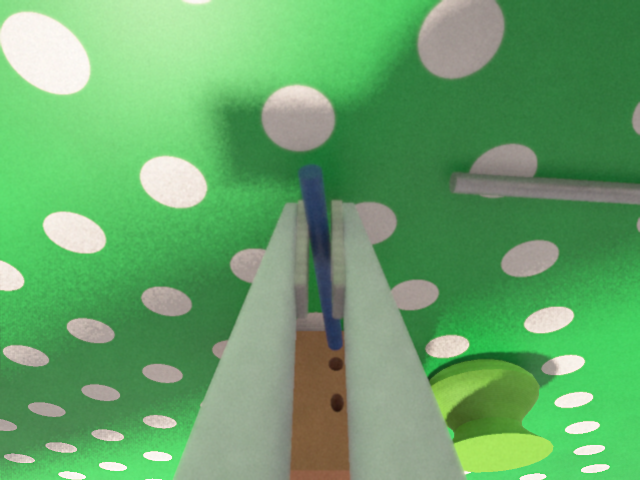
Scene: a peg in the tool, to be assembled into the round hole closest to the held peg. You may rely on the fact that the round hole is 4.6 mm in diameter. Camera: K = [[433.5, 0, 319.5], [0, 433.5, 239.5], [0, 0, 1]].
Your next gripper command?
Swing the peg's back end 6 degrees right, pivoting on its leading end. Move the peg 0.5 mm to the near side. Then guide it straight in.
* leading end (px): (335, 343)
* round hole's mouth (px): (336, 363)
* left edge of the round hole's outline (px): (328, 363)
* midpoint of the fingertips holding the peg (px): (320, 217)
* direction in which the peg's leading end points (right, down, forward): [0.10, 0.70, 0.71]
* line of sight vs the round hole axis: 29 degrees
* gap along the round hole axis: 10.5 mm
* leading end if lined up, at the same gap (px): (337, 345)
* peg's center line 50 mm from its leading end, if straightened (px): (341, 211)
